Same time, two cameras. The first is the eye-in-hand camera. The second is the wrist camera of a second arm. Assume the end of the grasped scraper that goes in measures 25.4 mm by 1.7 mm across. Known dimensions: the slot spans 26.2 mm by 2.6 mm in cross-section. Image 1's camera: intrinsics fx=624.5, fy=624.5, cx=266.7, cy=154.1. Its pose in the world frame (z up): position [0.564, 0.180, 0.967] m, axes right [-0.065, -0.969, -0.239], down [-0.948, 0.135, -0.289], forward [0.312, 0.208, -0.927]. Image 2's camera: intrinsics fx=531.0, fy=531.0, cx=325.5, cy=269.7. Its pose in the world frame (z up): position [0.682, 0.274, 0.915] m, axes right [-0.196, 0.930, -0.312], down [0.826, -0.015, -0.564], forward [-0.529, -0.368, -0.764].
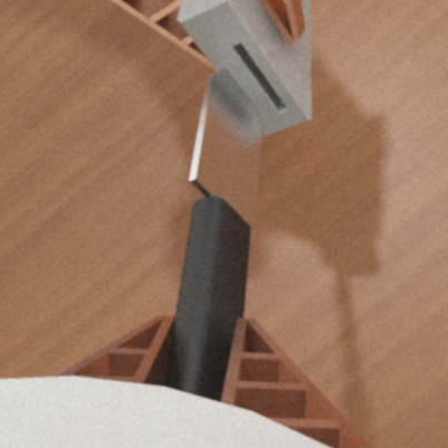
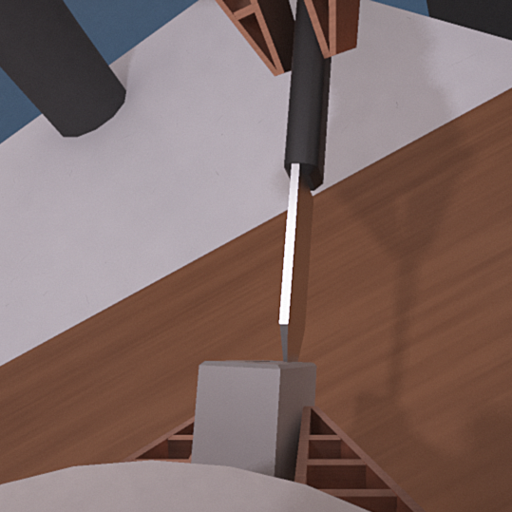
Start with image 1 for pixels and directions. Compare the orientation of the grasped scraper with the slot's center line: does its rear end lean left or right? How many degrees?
0°

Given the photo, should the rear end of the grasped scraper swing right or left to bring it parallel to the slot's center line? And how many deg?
0°

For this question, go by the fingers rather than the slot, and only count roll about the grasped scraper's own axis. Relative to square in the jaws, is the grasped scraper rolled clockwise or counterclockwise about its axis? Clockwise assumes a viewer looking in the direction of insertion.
Counterclockwise

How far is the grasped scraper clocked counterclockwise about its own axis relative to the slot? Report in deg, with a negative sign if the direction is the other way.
1

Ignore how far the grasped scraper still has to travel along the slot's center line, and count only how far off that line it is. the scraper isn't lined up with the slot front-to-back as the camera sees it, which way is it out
back, away from the camera

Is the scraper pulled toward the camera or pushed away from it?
pushed

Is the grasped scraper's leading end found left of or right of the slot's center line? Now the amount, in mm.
6.0 mm left

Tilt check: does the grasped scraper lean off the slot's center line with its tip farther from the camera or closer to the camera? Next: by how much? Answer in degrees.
1° closer
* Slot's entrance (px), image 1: [260, 79]
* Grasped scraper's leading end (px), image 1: [238, 86]
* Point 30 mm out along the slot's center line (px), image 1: [254, 160]
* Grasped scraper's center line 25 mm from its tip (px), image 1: [230, 153]
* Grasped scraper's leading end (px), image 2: [291, 362]
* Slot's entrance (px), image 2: [263, 361]
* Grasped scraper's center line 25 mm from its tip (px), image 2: [298, 255]
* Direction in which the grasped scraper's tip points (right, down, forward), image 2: [-0.06, 0.98, -0.16]
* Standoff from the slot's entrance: 0.2 mm
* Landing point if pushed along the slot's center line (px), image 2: [291, 362]
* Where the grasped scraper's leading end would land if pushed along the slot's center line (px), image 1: [238, 85]
